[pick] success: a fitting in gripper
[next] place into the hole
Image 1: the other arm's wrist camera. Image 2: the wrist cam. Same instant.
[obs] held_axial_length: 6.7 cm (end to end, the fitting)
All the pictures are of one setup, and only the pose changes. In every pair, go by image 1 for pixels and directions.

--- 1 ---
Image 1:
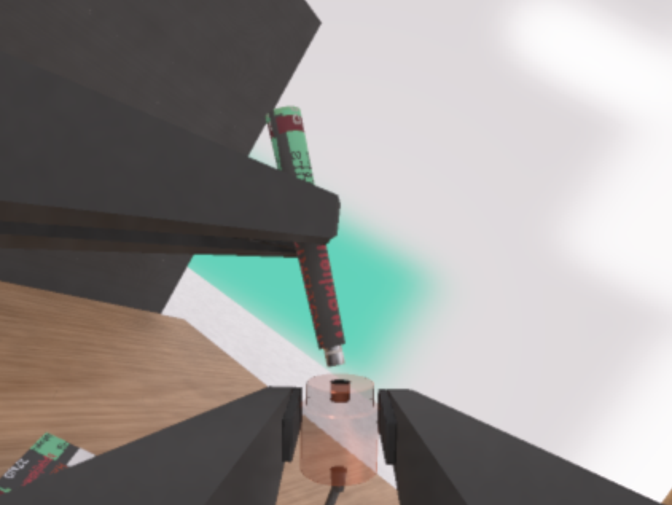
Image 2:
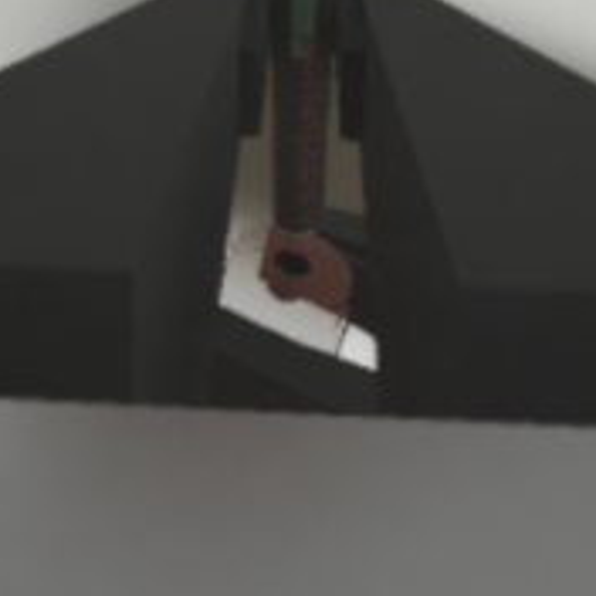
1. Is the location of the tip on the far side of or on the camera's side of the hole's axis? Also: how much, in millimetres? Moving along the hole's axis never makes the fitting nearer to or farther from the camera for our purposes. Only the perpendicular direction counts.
0.0 mm
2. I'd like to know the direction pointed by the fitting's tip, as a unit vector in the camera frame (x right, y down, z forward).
[0.21, 0.98, 0.01]

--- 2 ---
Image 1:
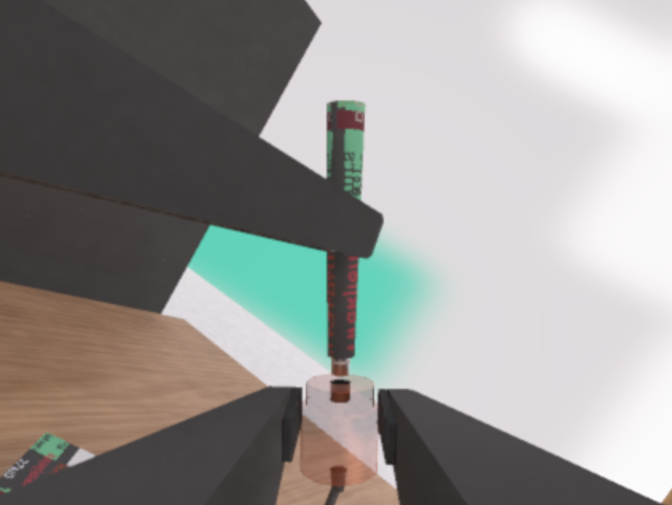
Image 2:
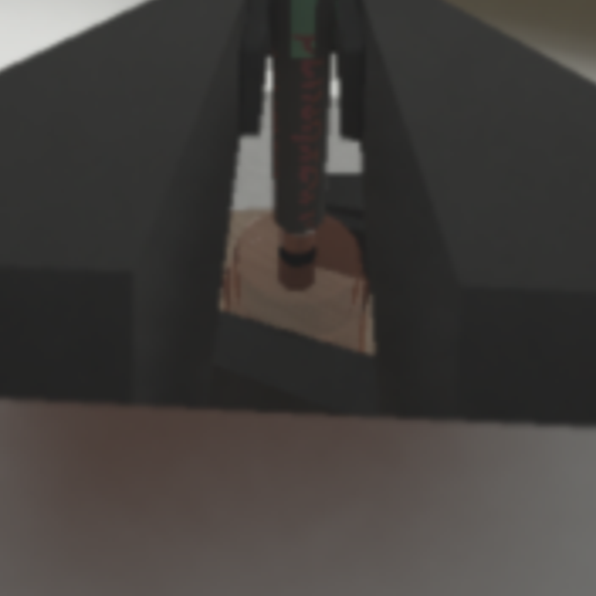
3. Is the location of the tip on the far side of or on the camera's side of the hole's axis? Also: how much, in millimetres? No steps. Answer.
0.0 mm
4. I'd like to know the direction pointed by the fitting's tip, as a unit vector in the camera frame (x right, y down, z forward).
[-0.01, 0.98, 0.19]

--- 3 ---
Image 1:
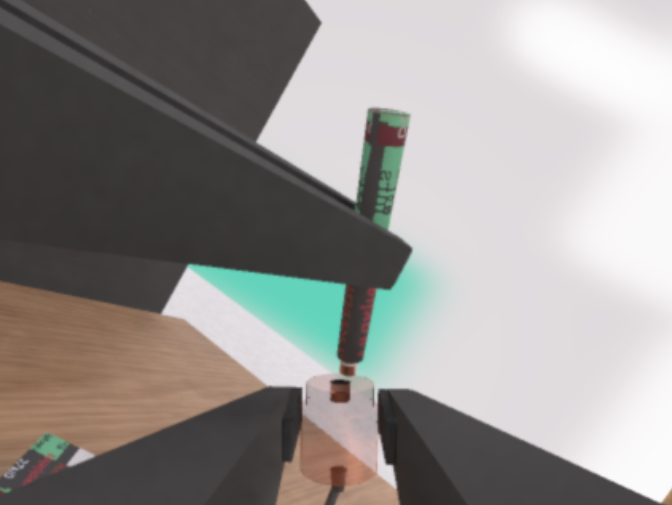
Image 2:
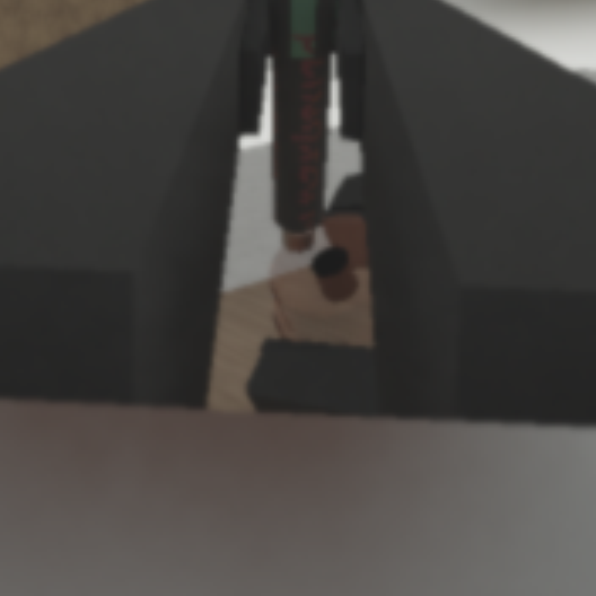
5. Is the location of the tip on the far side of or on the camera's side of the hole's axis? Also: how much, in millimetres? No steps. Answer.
5.4 mm to the far side
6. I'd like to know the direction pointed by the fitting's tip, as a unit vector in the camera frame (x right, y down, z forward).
[-0.11, 0.87, 0.49]

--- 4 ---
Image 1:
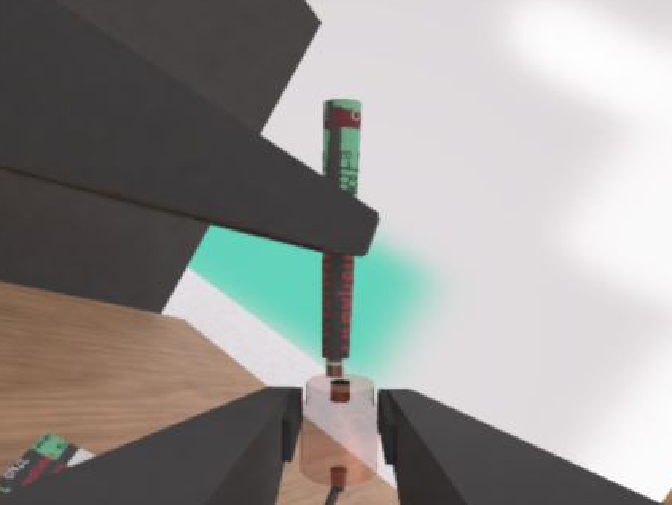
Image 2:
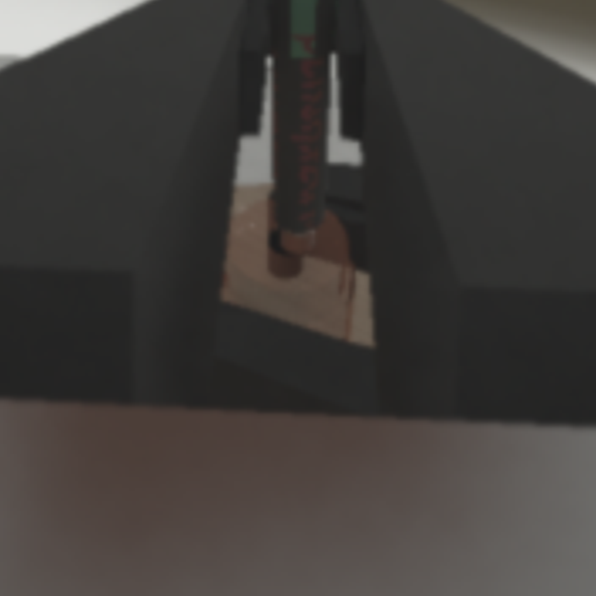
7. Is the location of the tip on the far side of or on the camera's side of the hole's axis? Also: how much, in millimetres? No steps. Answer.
2.2 mm to the camera's side
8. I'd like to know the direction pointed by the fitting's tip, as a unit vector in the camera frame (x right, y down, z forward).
[-0.02, 0.99, 0.16]

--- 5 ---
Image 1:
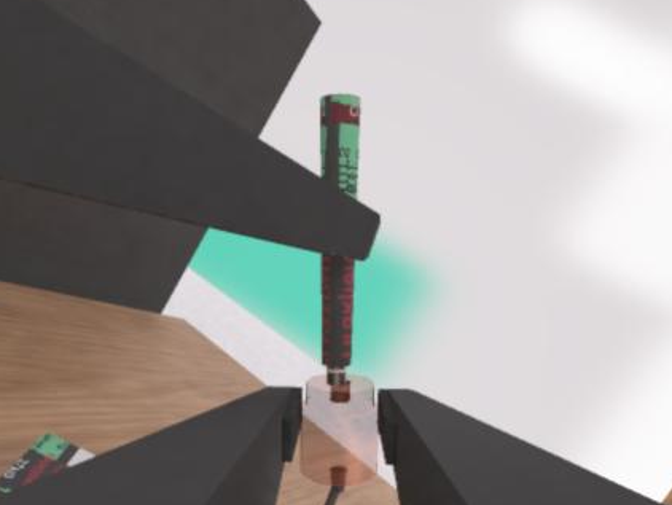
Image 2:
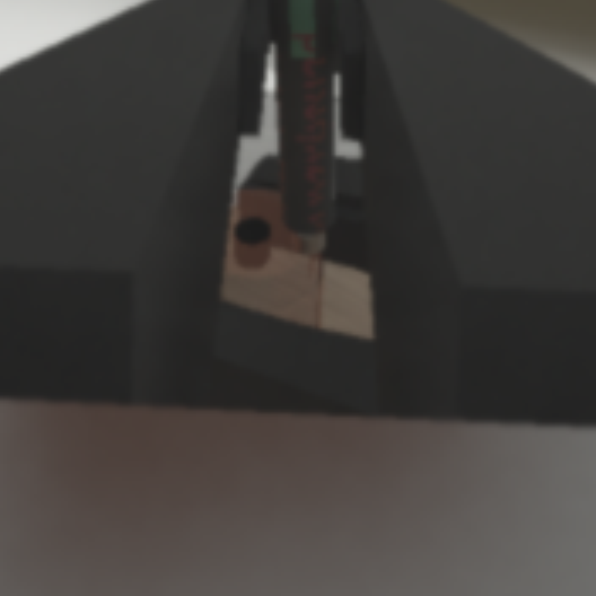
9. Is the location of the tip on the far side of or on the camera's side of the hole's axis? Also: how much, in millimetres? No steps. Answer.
9.0 mm to the camera's side
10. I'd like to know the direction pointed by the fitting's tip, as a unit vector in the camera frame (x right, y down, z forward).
[-0.01, 0.99, 0.15]

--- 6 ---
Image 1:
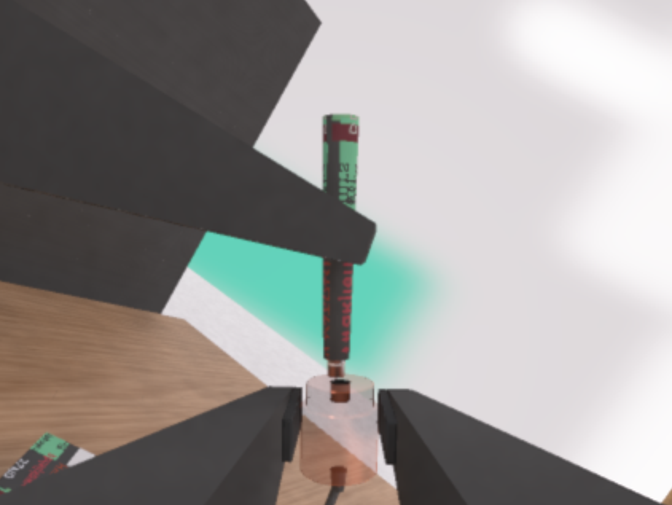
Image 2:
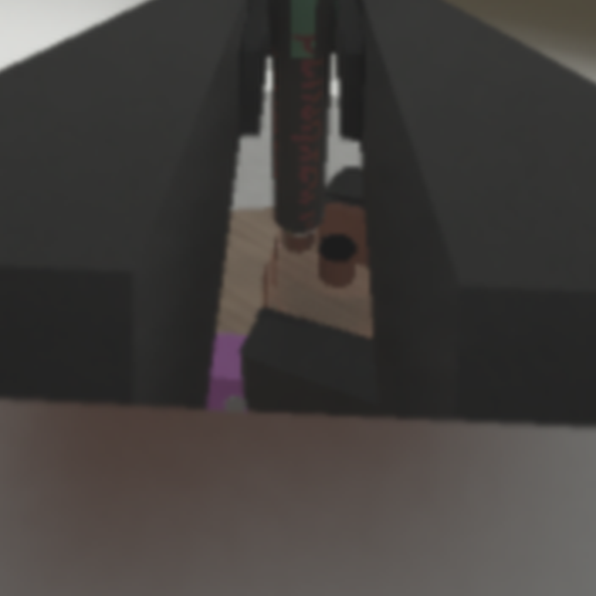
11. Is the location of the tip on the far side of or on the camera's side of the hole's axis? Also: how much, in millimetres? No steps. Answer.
5.6 mm to the far side
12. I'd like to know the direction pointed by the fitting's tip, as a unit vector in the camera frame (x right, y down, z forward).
[-0.01, 0.98, 0.19]
